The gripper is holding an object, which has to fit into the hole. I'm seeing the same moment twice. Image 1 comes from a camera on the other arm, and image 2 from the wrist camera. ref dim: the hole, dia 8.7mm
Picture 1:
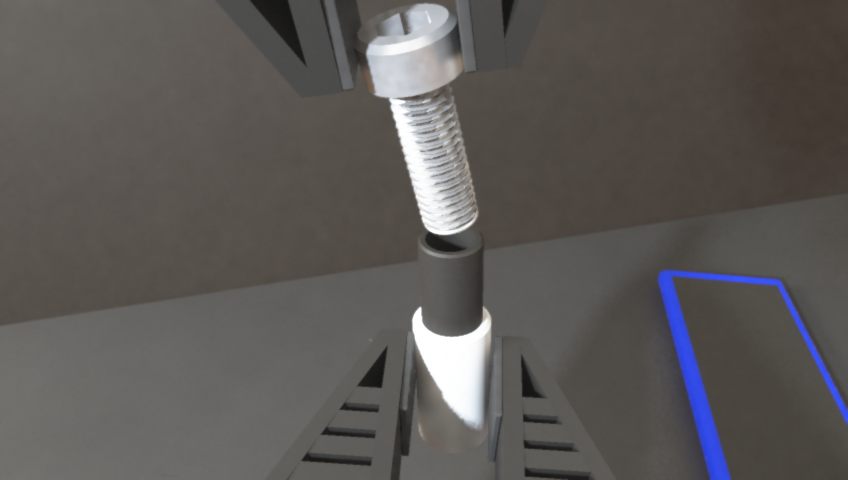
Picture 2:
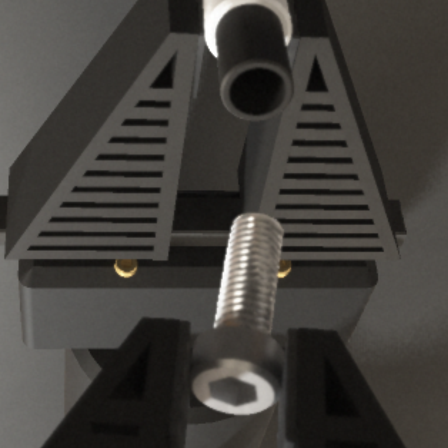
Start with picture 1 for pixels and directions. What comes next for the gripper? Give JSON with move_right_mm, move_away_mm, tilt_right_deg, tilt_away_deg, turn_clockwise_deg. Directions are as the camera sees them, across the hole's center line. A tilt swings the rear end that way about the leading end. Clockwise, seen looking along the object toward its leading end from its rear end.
{"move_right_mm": -0.1, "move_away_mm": 15.8, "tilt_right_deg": 10, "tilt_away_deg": 7, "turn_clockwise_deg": 0}

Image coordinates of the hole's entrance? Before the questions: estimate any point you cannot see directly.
(450, 238)

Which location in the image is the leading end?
(451, 218)

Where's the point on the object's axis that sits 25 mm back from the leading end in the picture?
(410, 54)

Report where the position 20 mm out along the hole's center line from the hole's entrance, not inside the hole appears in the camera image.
(448, 127)

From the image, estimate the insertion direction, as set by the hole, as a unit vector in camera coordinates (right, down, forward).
[0.03, 0.85, 0.53]

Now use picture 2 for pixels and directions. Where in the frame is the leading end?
(257, 228)

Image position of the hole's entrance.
(257, 92)

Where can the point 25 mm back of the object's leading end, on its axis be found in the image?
(236, 367)

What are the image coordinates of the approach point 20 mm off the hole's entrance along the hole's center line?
(269, 175)

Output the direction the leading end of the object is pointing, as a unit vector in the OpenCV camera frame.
[0.15, -0.72, 0.68]

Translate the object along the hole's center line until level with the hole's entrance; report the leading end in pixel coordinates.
(250, 174)

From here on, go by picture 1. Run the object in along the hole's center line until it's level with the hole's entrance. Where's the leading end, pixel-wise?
(452, 293)

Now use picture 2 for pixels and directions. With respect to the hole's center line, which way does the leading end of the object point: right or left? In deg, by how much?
Right, 11.6 degrees
